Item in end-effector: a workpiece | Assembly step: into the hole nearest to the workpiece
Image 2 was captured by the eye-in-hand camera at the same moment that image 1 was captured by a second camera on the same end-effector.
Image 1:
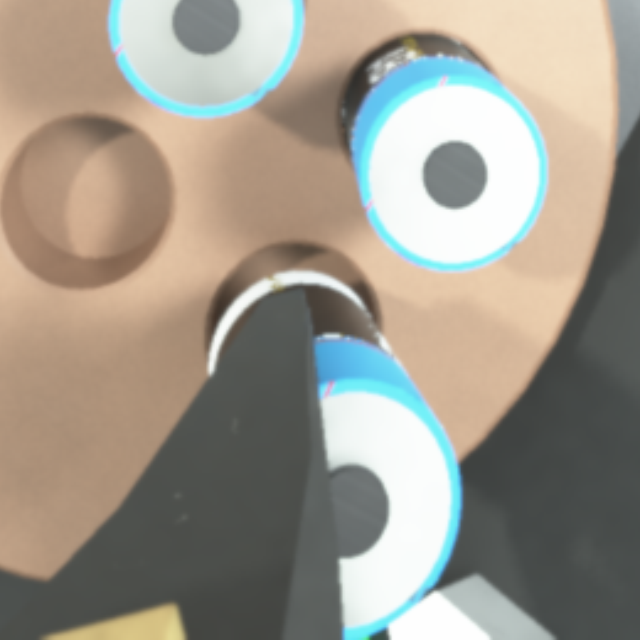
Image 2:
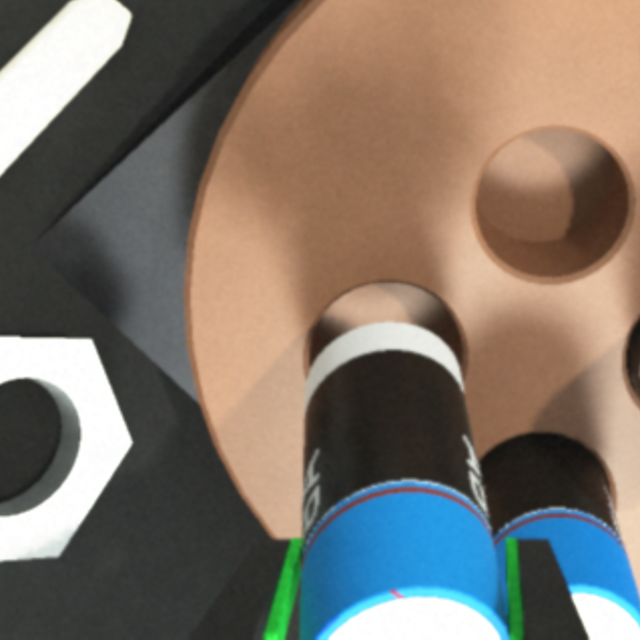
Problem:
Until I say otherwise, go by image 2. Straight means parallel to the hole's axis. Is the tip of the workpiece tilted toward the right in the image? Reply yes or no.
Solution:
no
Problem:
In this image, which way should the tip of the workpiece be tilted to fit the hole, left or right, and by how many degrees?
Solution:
Right, 4 degrees
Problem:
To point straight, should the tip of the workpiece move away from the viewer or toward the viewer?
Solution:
away
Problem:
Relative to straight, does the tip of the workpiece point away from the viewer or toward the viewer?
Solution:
toward
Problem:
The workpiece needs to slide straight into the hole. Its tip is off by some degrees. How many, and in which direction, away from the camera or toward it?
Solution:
7 degrees, toward the camera.
